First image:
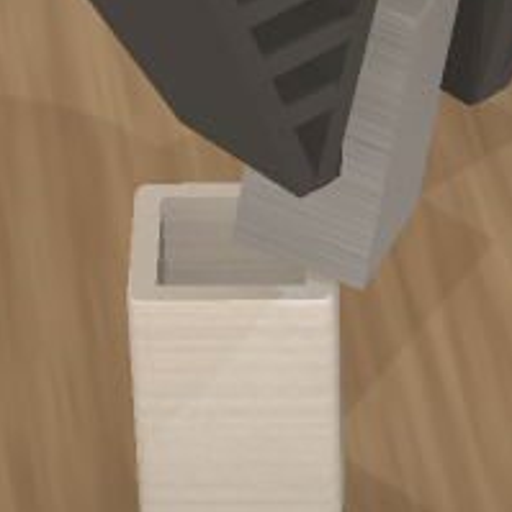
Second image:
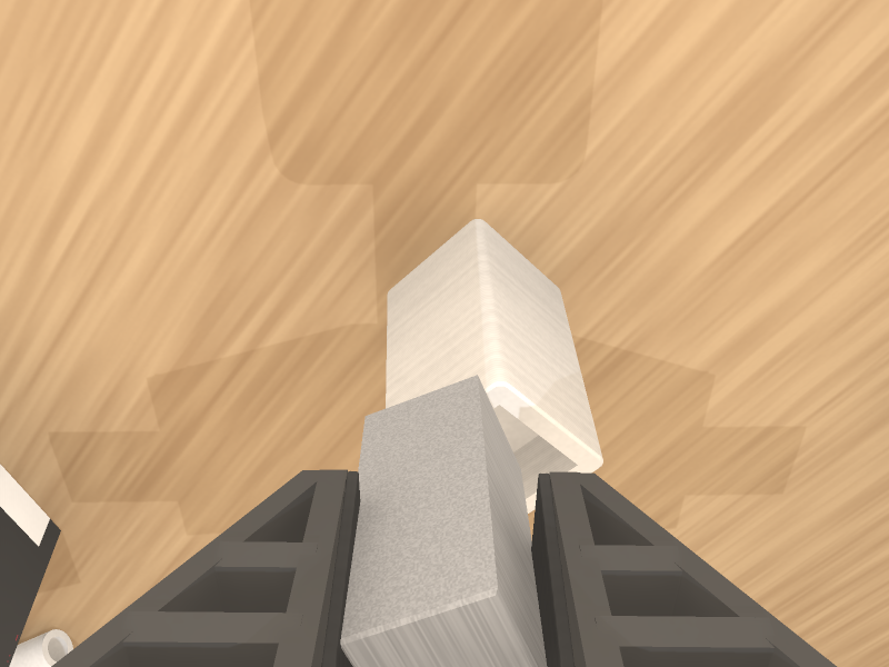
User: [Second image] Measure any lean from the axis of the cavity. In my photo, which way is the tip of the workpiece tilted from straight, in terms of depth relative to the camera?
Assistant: Away from the camera
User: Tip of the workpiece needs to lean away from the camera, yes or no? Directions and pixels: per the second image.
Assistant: No
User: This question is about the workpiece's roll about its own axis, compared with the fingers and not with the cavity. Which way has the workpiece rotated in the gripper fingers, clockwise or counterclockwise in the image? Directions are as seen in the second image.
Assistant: Counterclockwise
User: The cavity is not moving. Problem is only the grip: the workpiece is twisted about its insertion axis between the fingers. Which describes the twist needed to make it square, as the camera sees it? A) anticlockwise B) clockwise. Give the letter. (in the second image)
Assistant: B
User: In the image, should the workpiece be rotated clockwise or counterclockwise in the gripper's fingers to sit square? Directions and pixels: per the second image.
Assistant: clockwise
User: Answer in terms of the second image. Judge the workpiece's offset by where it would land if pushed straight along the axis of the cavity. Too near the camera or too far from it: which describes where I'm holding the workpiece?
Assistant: Too near the camera.
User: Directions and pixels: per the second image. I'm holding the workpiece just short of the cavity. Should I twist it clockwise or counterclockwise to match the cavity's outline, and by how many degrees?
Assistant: Counterclockwise, 21.8 degrees.
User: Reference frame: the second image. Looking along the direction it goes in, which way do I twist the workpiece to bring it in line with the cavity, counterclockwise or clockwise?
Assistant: Twist it 21.8° counterclockwise.
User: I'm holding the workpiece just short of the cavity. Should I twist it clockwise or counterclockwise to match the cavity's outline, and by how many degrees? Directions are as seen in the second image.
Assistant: Counterclockwise, 21.8 degrees.
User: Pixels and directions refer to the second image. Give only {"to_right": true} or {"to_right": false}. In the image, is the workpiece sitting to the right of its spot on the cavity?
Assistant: {"to_right": false}
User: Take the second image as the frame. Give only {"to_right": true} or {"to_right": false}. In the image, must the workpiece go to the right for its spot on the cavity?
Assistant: {"to_right": true}
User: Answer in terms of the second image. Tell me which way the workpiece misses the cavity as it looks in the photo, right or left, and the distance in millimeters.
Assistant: Left, 6 millimeters
